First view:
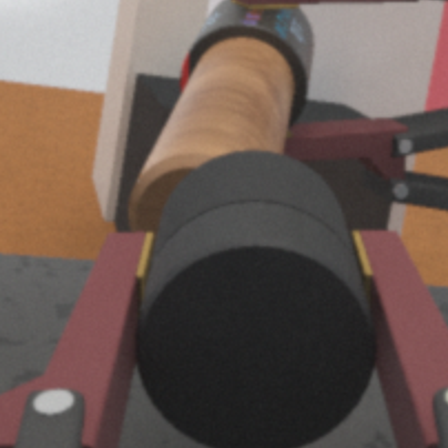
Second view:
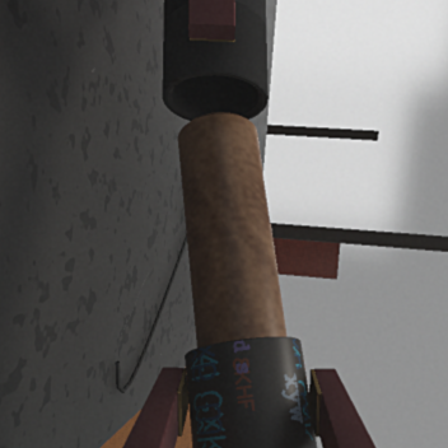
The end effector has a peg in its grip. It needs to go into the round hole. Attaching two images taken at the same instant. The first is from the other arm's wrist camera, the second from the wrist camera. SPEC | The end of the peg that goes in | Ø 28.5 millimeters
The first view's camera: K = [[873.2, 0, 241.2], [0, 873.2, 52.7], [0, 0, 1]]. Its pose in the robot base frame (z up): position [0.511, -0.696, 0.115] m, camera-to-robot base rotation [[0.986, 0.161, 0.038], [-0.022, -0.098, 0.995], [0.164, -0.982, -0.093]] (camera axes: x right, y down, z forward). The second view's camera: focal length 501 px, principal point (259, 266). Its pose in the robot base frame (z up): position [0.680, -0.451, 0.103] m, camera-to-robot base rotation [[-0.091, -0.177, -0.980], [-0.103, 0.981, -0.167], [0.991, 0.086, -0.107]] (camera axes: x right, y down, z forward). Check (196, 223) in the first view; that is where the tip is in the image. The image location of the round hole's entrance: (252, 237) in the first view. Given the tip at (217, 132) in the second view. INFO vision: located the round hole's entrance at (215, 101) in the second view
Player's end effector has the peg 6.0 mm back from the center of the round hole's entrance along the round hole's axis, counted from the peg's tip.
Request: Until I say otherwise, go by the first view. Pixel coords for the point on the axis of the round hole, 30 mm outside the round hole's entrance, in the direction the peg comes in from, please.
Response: (250, 181)
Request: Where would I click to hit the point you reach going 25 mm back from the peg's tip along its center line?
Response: (215, 167)
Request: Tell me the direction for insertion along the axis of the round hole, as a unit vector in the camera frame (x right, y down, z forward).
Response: [0.00, 0.22, -0.98]
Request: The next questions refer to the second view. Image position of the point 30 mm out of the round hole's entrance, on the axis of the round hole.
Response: (216, 186)
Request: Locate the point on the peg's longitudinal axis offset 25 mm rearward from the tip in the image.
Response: (224, 195)
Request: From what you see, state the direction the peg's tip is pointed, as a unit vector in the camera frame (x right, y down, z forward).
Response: [-0.13, -0.95, 0.29]
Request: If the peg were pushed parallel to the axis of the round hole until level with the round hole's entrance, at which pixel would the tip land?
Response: (217, 116)
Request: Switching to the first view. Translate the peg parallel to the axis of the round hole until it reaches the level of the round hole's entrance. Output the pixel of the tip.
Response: (194, 236)
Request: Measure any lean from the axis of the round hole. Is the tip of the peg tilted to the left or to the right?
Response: The tip is tilted to the left.
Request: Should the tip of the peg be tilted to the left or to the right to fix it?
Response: The tip should be tilted to the right.
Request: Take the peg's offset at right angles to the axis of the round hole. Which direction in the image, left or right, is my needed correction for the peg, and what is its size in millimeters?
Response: Right, 11.0 mm
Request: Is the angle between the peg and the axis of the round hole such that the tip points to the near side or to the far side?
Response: far side
